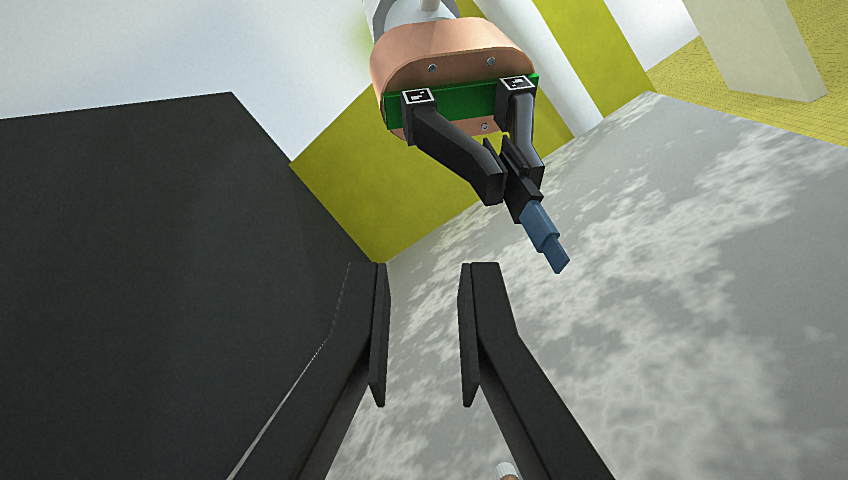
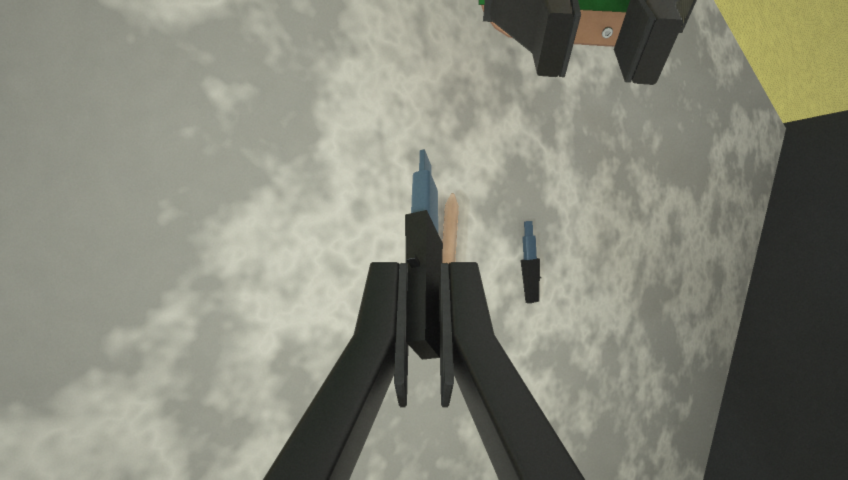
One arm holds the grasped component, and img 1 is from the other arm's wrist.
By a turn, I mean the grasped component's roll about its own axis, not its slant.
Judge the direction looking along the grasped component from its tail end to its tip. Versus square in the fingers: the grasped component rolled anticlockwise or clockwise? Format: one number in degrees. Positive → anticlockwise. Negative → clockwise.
18
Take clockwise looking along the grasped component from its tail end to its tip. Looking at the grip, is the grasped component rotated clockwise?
No
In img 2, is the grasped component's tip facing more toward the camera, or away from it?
Away
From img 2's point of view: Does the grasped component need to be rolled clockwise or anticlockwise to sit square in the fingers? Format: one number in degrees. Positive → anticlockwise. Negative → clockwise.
-18
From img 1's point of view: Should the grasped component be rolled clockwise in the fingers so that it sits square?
No
